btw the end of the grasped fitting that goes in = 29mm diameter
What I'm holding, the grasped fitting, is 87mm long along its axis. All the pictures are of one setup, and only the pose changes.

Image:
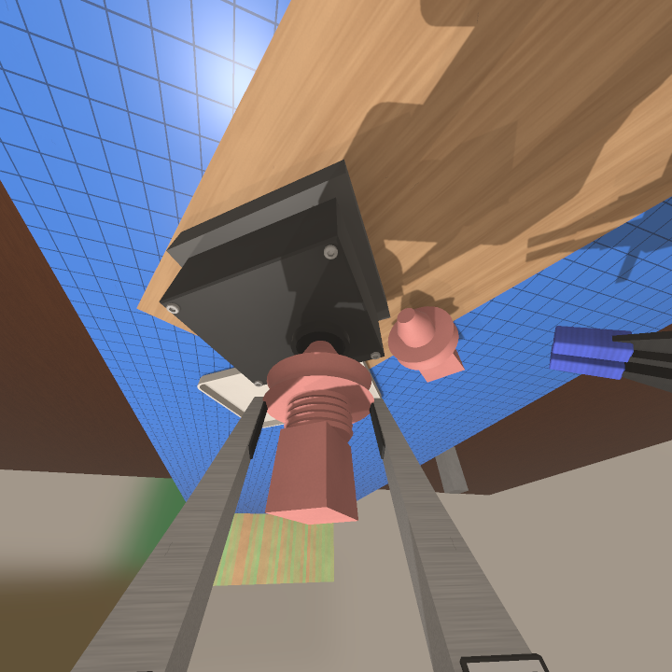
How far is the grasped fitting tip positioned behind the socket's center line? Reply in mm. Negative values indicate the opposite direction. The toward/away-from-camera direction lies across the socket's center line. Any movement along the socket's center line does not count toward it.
0.0

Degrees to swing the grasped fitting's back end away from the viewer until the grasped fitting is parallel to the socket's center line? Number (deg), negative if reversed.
0

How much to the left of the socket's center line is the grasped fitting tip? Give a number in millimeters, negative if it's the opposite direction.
0.0

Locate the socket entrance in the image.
(320, 348)

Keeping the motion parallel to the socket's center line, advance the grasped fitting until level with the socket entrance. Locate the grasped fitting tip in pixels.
(320, 348)

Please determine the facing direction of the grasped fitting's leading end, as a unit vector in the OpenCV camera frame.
[-0.02, -0.74, 0.67]

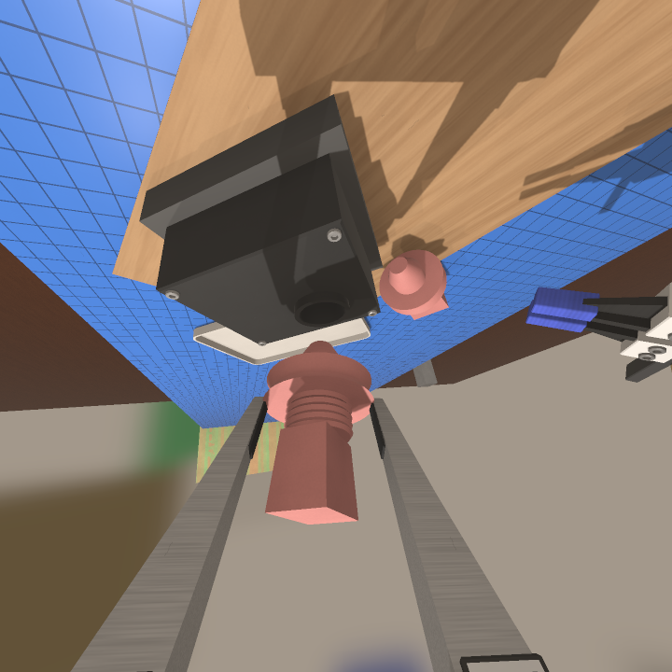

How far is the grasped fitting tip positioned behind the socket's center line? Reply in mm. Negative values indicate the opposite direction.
1.0

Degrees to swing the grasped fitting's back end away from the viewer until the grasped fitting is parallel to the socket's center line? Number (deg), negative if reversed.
19

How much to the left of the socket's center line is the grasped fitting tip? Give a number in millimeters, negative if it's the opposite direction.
3.8

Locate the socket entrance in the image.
(322, 314)

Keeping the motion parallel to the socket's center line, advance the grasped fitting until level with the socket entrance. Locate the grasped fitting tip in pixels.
(316, 315)

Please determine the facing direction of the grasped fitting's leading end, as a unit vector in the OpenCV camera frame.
[-0.02, -0.74, 0.67]

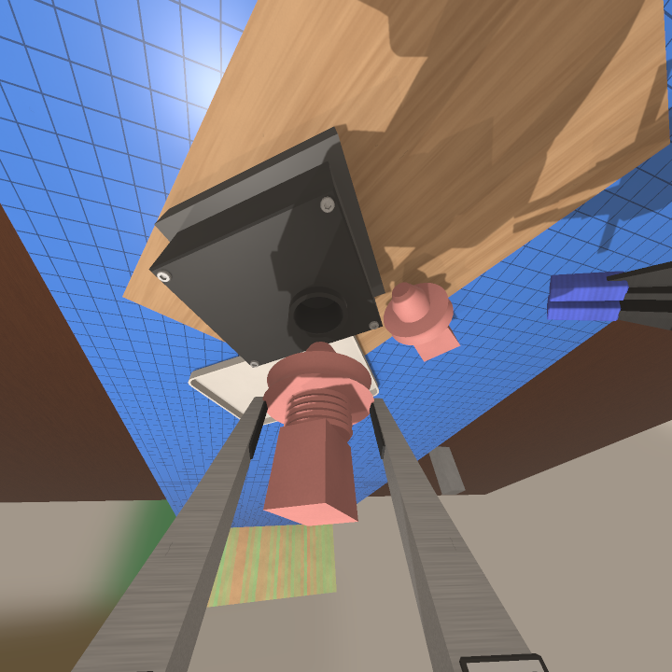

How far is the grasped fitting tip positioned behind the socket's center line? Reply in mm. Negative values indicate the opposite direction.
17.2

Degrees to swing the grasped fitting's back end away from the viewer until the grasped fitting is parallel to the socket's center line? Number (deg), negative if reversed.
0

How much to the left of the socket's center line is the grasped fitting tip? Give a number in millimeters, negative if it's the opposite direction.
-0.2

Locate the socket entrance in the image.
(318, 316)

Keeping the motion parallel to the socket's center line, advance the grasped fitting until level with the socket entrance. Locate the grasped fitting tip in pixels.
(320, 336)

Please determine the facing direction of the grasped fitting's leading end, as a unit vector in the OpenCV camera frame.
[-0.02, -0.71, 0.70]

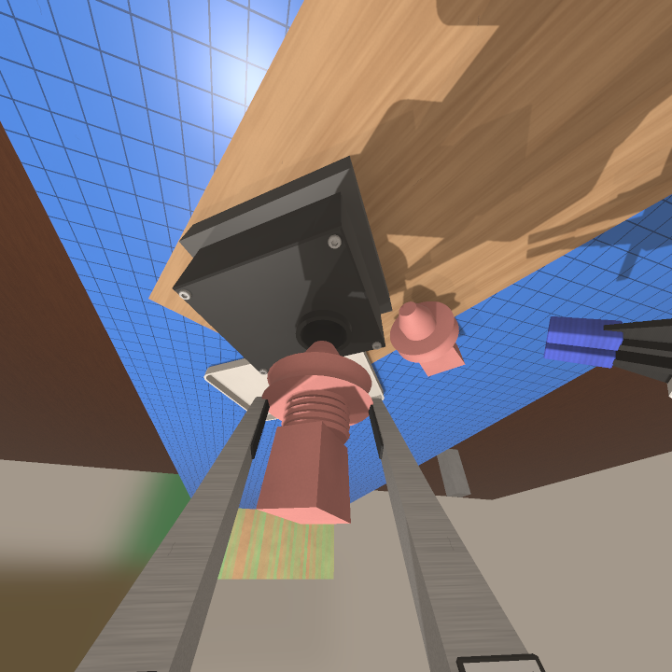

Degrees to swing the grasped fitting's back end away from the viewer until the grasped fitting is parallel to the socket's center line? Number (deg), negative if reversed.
0

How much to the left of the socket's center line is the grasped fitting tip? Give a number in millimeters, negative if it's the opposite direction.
0.2

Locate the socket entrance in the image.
(323, 336)

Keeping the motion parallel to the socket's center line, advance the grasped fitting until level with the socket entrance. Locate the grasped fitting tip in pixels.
(323, 336)

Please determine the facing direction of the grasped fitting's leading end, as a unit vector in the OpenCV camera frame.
[0.04, -0.74, 0.68]

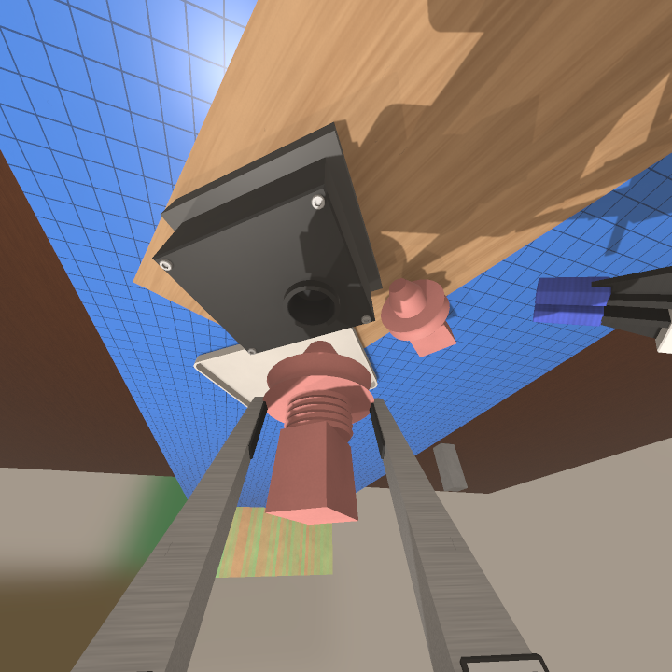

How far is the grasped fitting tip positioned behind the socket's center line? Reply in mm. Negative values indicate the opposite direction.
13.7

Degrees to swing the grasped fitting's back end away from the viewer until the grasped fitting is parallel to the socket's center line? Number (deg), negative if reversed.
0

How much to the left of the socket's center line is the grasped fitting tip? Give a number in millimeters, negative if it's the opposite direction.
-6.9

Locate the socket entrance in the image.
(311, 309)

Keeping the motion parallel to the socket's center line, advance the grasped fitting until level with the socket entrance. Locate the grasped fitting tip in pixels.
(321, 324)

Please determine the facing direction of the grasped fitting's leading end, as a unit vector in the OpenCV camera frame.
[-0.02, -0.74, 0.67]

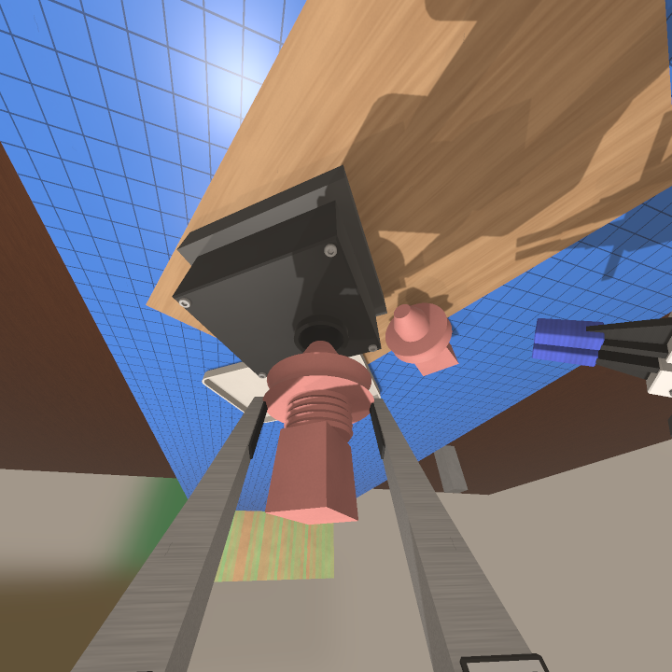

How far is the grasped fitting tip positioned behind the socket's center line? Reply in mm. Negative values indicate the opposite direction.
-5.5

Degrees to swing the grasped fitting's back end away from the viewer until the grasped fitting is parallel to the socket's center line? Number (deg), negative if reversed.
0

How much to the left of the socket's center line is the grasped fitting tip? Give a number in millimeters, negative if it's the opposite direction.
0.3

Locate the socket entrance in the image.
(321, 340)

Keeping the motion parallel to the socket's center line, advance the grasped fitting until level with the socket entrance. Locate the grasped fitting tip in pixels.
(321, 335)

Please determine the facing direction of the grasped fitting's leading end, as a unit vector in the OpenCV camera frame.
[-0.02, -0.74, 0.67]

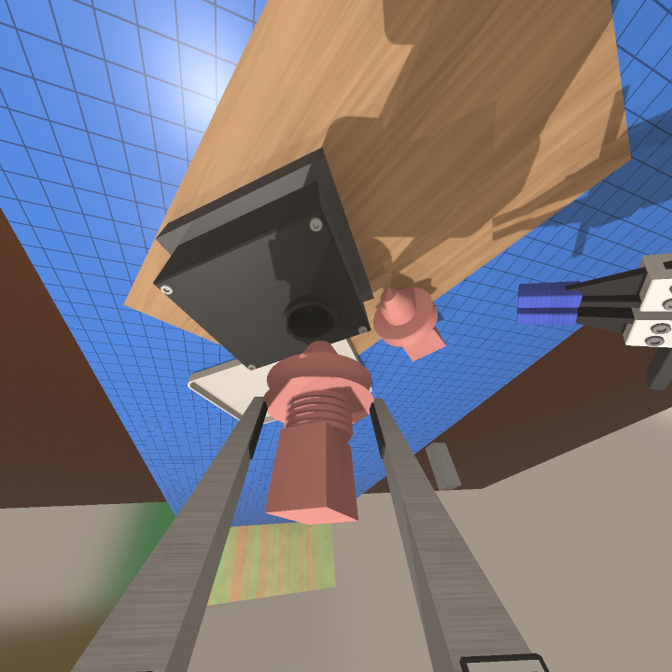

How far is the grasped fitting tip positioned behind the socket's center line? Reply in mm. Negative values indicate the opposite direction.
4.0

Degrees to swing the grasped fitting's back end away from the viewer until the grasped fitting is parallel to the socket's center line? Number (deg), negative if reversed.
-2

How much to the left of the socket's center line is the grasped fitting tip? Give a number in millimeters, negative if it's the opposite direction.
-5.2

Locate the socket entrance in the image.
(310, 323)

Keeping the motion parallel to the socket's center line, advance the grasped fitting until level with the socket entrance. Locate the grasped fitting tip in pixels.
(318, 327)

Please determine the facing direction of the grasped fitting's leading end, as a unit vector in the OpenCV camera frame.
[-0.02, -0.74, 0.67]
